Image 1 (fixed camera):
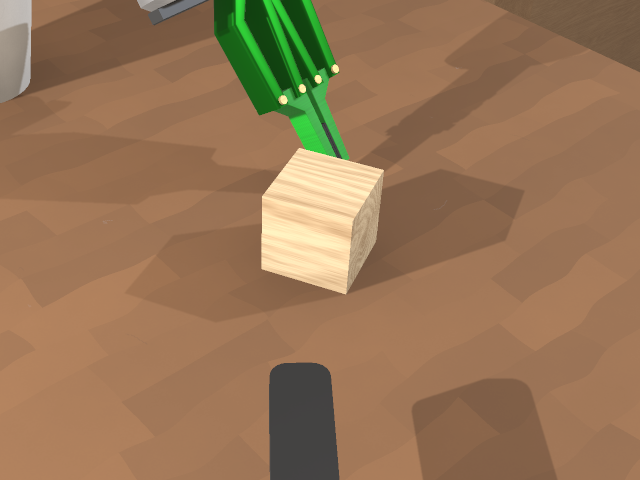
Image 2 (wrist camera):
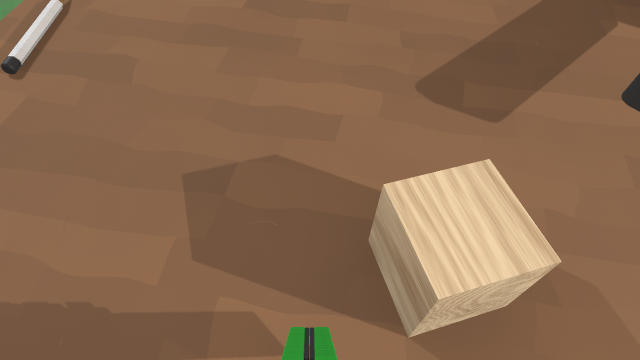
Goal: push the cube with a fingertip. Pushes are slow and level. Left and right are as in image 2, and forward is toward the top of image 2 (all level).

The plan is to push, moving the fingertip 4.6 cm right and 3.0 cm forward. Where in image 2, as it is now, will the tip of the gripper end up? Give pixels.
(425, 266)

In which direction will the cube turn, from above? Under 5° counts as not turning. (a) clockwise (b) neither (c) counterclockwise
b
